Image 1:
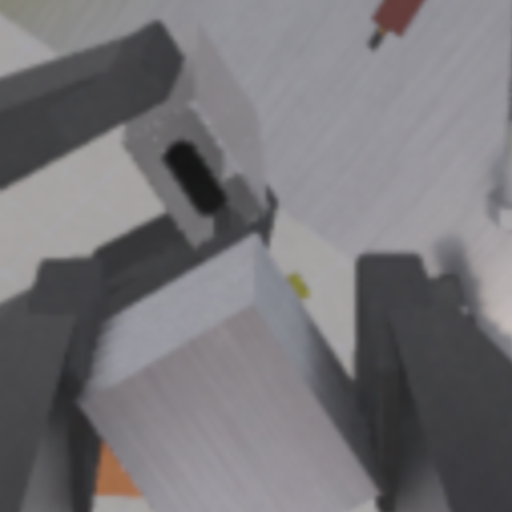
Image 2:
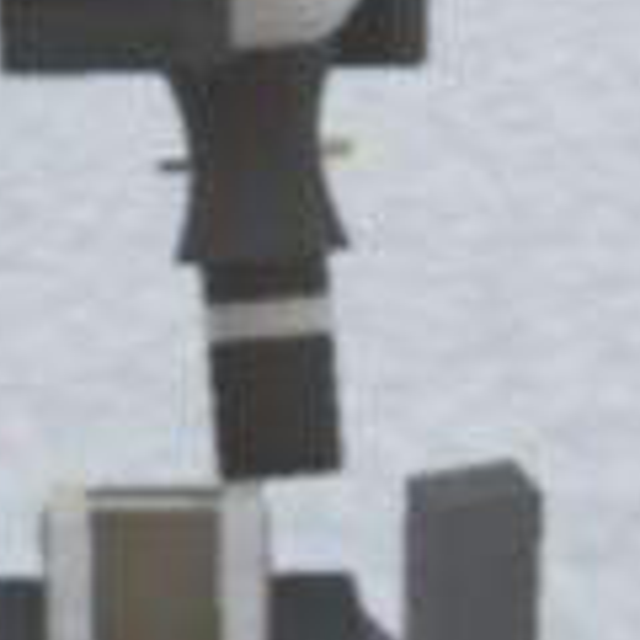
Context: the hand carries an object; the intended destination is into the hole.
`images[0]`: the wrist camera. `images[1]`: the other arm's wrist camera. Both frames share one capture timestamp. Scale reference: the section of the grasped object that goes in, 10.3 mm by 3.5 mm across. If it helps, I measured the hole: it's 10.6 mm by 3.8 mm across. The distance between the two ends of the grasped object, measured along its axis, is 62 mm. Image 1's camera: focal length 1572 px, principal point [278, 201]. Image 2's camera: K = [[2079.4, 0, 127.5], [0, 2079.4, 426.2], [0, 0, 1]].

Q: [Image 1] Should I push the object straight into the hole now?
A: No. Tilt the object's tail end 2 degrees right and 4 degrees away from the camera, pivoting on its tip. Move the object 6.0 mm left and 8.3 mm toward the camera. Then push it straight in.

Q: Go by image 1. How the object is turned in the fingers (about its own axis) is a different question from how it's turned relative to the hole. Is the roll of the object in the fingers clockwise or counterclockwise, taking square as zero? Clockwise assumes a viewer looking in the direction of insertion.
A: Counterclockwise

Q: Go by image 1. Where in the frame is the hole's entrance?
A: [195, 179]

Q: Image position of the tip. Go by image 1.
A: [243, 241]

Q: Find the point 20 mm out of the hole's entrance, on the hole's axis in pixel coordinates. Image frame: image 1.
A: [193, 235]

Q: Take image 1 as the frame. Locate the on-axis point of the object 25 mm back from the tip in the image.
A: [239, 308]

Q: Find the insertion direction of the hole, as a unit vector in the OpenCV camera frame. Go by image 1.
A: [-0.04, -0.34, 0.94]

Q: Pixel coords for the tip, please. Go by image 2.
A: [281, 476]

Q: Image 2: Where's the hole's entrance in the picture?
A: [154, 493]

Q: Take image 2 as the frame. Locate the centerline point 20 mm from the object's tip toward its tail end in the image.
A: [260, 227]

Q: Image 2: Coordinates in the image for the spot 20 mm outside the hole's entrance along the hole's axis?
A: [150, 243]

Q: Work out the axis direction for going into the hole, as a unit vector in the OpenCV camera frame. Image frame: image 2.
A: [0.02, 0.99, 0.16]

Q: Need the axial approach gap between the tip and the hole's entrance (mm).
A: 1.1 mm

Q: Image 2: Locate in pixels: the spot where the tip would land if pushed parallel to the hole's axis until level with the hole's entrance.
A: [281, 489]

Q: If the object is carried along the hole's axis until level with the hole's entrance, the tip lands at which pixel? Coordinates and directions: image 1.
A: [242, 238]
